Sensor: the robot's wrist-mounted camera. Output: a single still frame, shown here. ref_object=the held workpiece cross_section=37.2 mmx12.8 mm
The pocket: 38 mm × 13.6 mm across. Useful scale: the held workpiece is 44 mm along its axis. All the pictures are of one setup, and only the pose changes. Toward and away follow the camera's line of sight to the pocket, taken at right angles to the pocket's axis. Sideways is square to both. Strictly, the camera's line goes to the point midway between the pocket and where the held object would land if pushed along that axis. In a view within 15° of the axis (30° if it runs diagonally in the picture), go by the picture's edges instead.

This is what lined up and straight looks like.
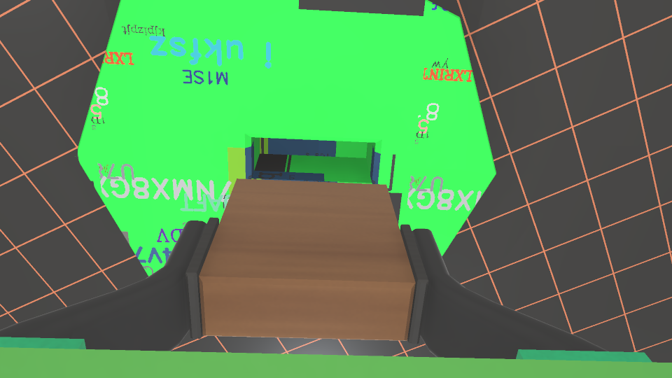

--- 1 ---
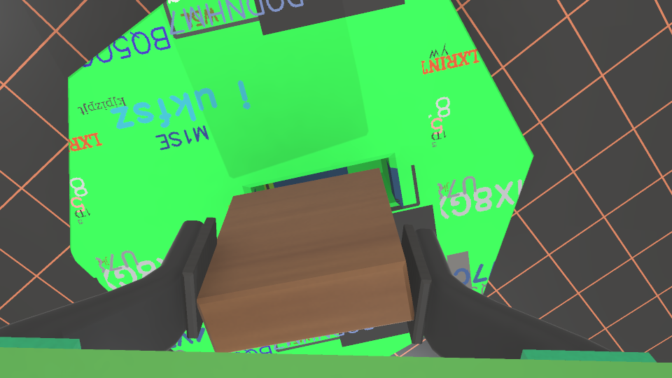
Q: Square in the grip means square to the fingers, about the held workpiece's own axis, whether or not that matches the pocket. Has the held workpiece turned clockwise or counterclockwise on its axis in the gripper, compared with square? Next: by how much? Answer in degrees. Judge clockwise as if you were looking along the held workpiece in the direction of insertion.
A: Counterclockwise, 14.4°
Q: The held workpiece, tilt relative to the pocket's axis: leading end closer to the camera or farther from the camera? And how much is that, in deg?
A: Closer, 0.4°
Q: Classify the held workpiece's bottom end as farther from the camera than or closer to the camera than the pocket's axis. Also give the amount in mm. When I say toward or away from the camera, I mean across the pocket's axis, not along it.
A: Closer, 2.1 mm
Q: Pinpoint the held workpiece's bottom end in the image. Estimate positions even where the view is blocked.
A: [311, 203]
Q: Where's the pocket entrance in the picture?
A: [324, 197]
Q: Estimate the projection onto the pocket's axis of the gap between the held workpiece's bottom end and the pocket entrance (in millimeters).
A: 7.4 mm

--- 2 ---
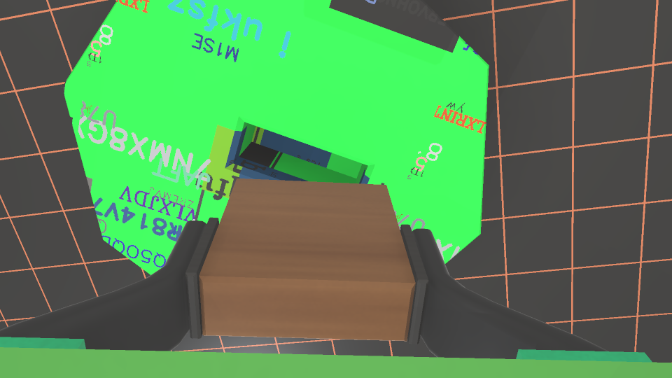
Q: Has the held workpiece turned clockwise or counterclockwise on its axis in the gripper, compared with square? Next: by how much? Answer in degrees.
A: Clockwise, 0.2°
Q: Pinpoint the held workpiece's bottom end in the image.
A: [311, 203]
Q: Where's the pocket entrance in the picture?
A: [298, 166]
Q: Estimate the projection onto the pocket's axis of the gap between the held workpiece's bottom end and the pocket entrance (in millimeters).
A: 20.5 mm
